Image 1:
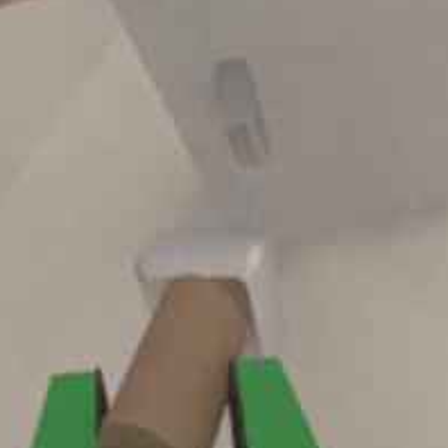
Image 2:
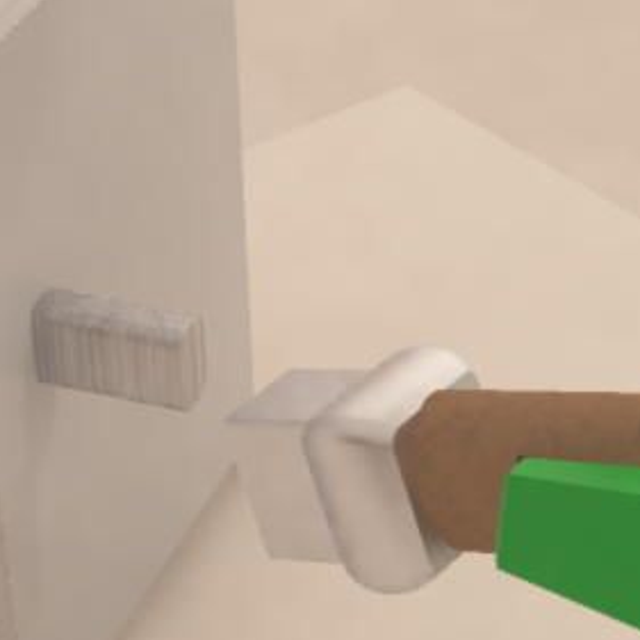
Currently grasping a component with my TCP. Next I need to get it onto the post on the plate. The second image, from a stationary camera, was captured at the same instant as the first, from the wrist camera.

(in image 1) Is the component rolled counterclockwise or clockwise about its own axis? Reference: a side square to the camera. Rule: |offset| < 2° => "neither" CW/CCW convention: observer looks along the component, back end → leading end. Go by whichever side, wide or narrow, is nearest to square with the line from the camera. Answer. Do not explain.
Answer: counterclockwise

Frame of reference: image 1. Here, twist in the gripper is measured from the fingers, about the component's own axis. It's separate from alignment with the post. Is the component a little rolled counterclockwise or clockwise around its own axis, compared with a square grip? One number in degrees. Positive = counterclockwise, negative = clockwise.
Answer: 12

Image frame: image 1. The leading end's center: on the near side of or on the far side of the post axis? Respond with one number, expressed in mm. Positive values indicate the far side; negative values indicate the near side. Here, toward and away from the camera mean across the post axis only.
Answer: 9

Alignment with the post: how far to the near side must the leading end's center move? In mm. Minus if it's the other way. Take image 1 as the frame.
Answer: 9

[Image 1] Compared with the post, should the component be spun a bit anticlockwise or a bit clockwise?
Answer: anticlockwise

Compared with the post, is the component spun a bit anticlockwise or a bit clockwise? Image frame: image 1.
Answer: clockwise

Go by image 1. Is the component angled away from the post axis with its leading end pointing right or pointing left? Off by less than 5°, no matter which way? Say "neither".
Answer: right

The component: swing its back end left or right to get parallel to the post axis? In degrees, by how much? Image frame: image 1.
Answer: right, 17°

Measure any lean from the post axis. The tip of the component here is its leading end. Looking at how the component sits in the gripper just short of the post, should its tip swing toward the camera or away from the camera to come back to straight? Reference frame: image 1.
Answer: Its tip should swing 19° toward the camera.

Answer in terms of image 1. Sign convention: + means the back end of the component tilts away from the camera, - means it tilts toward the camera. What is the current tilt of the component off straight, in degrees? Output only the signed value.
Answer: -19

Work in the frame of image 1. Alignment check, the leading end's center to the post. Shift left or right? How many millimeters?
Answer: right, 5 mm
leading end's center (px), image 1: (238, 231)
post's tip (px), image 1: (248, 144)
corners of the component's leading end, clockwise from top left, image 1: (189, 189), (267, 183), (284, 271), (212, 273)
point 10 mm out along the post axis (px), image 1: (256, 181)
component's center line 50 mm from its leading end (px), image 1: (162, 432)
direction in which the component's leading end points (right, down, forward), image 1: [0.30, -0.68, 0.67]
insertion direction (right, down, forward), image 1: [-0.06, -0.86, 0.51]
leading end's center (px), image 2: (280, 463)
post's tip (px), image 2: (193, 364)
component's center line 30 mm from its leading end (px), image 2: (473, 471)
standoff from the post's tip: 14 mm
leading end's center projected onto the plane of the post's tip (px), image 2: (177, 441)
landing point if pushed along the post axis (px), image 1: (229, 179)
